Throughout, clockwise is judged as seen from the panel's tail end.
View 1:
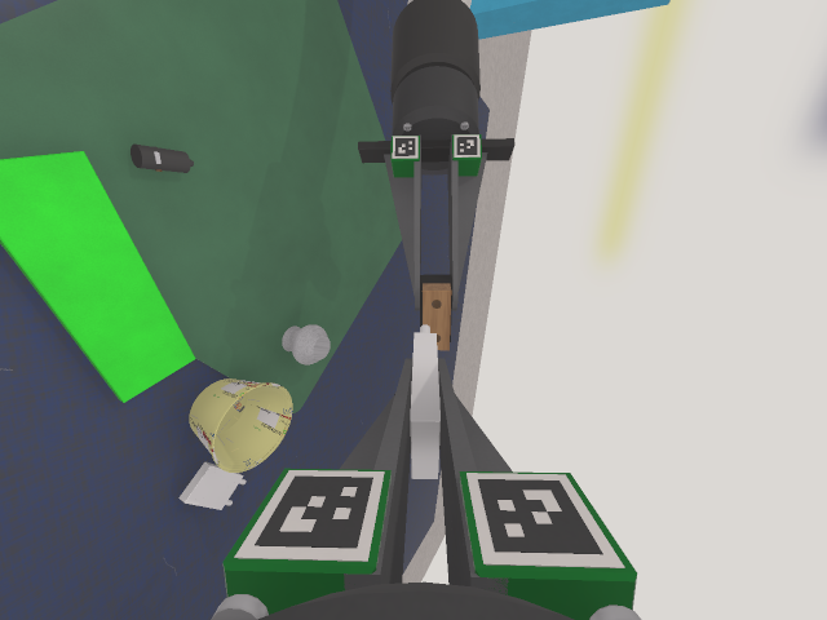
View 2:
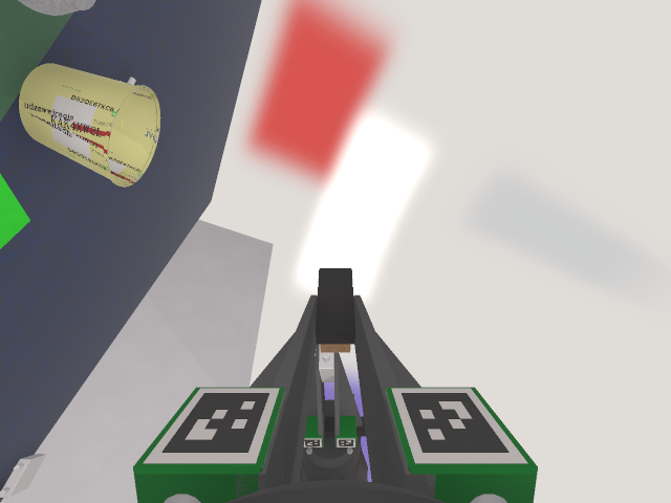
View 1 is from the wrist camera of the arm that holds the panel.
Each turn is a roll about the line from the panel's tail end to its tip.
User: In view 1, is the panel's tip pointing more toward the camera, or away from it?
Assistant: Away
